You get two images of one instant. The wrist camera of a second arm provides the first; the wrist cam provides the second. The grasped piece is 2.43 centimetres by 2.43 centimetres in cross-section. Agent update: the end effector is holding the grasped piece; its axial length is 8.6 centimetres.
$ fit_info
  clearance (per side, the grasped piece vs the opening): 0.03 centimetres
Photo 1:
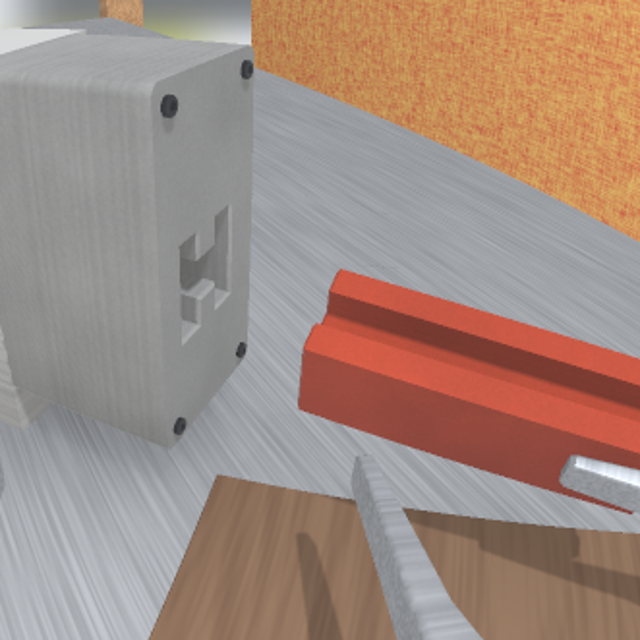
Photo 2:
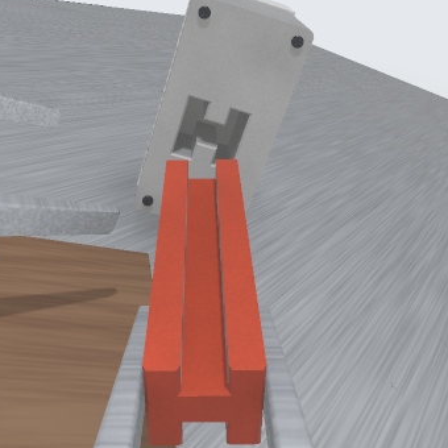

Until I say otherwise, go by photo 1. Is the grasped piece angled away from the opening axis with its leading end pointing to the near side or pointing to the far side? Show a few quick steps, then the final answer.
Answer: If it were straight, the grasped piece would be seen about 77° from end-on
It's seen about 81° from end-on
Its rear end leans 81 - 77 = 4° to the far side, so its leading end points to the near side
Answer: Near side
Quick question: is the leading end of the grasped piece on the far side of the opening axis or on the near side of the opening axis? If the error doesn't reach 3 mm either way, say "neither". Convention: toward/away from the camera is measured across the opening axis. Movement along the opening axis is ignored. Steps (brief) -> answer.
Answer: Photo 1: leading end at [317, 339], opening at [207, 272]
Photo 2: leading end at [202, 189], opening at [210, 134]
Let g be the gap along the axis, d the offset away from photo 1's camera, and s the offset downward in photo 1
s ≈ 8.7 mm
In photo 1 it looks 28.4 mm out along the axis: 0.92 g + 0.4 d - 0.01 s = 28.4
In photo 2 it looks 19.2 mm out along the axis: 0.35 g + 0.76 d + 0.55 s = 19.2
Solving: g = 28.4 mm, d = 5.9 mm
Answer: Far side
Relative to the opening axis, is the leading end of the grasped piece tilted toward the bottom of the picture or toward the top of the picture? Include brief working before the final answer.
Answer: Leading end at [317, 339]
50 mm back along its center line: [523, 404]
If it were straight, that would be at [528, 395]
The difference has a component of 10.2 px toward the bottom of the picture
At about 4.57 px/mm, that's 10.2 / 4.57 = 2.2 mm
Its rear end leans asin(2.2 / 50) = 3° that way, so its leading end points toward the top of the picture
Answer: Up
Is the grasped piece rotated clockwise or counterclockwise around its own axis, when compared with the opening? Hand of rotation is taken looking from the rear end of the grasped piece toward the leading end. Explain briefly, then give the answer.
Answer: Across its leading end, its midline runs from [299, 378] to [333, 304]
Matched to the opening, that would run from [301, 367] to [331, 314]
So it's rolled about 17° counterclockwise
Answer: Counterclockwise
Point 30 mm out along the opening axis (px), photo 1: [327, 302]
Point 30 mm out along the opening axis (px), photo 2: [211, 165]
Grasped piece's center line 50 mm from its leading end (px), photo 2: [203, 286]
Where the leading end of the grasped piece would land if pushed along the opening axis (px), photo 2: [202, 157]
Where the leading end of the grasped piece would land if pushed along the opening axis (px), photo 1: [207, 309]
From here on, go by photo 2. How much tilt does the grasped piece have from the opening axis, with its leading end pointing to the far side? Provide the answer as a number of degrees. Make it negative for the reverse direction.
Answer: -5
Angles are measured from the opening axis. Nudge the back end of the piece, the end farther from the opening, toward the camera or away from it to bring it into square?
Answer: Toward the camera
